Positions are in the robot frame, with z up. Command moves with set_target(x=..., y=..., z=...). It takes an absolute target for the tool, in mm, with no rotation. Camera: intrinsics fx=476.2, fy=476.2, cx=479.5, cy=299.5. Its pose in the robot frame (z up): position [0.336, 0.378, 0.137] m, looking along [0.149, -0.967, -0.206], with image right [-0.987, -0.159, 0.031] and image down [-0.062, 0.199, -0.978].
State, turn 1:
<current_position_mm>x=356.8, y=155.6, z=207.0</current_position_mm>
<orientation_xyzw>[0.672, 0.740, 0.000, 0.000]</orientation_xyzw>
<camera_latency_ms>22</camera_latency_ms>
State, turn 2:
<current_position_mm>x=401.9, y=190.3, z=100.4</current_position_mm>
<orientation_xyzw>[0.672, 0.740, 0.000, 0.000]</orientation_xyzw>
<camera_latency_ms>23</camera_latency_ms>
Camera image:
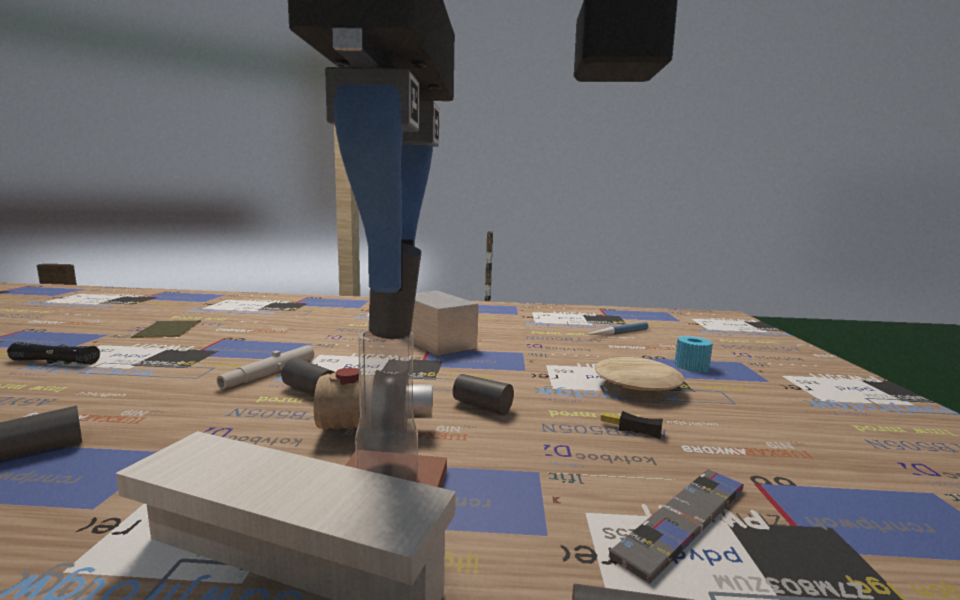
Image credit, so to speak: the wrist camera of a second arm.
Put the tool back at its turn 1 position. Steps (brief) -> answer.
Now at x=401.9, y=190.3, z=100.4
Move by x=-45.1, y=-34.7, z=106.6
x: 401.9 - 45.1 = 356.8
y: 190.3 - 34.7 = 155.6
z: 100.4 + 106.6 = 207.0
Answer: set_target(x=356.8, y=155.6, z=207.0)
